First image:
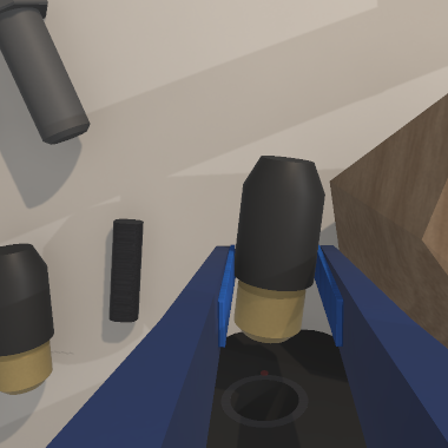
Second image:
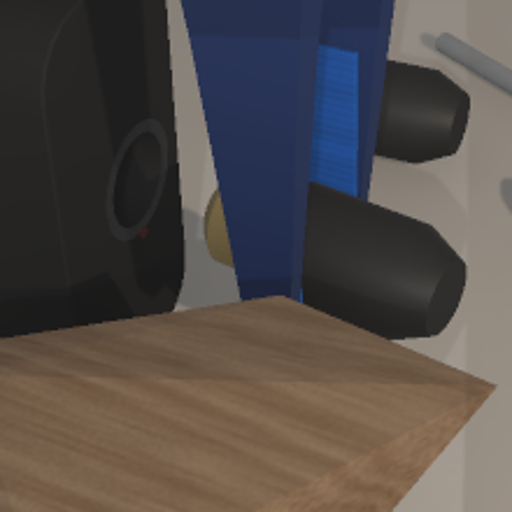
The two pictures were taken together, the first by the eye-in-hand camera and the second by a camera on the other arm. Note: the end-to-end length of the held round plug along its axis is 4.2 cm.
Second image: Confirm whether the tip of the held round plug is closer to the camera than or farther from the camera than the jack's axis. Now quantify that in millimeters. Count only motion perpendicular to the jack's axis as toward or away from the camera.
farther, 0.1 mm

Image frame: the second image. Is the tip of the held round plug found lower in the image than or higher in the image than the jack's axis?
lower

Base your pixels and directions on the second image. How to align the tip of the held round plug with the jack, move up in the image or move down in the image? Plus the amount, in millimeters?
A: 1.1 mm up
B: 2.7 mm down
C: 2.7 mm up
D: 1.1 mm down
A

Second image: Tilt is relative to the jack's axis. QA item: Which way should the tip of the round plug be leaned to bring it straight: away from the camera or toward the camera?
The tip should be leaned 6° toward the camera.

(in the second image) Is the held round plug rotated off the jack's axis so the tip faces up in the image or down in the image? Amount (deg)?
up, 5 degrees
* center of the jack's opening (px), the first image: [264, 398]
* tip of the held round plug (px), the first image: [266, 331]
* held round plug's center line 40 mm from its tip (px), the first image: [286, 168]
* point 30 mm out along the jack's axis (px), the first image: [262, 279]
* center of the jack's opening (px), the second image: [137, 180]
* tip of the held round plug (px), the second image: [223, 210]
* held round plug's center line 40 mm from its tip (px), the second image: [434, 293]
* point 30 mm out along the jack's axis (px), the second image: [297, 224]
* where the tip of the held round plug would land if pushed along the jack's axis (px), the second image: [136, 186]
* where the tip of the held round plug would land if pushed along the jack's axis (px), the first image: [267, 396]
